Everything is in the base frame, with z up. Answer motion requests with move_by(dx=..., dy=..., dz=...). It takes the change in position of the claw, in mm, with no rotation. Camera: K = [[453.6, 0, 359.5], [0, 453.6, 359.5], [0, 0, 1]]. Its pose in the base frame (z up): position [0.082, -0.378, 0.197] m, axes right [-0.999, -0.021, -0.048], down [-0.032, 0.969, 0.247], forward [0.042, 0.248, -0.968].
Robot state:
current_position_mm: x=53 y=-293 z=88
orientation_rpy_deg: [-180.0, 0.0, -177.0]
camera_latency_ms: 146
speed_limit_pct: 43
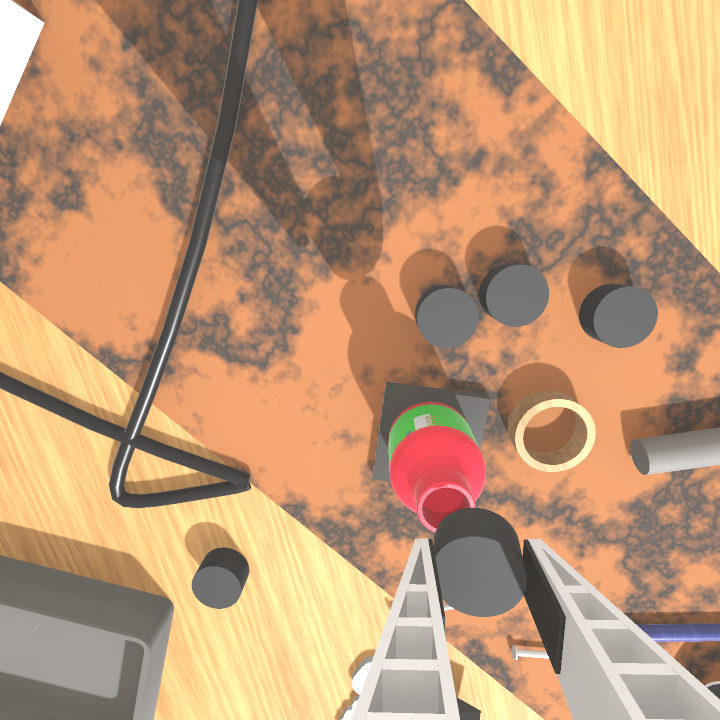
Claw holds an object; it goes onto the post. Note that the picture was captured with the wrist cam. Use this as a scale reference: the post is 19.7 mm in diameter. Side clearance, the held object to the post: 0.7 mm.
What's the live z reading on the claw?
88
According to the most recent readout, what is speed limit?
43%
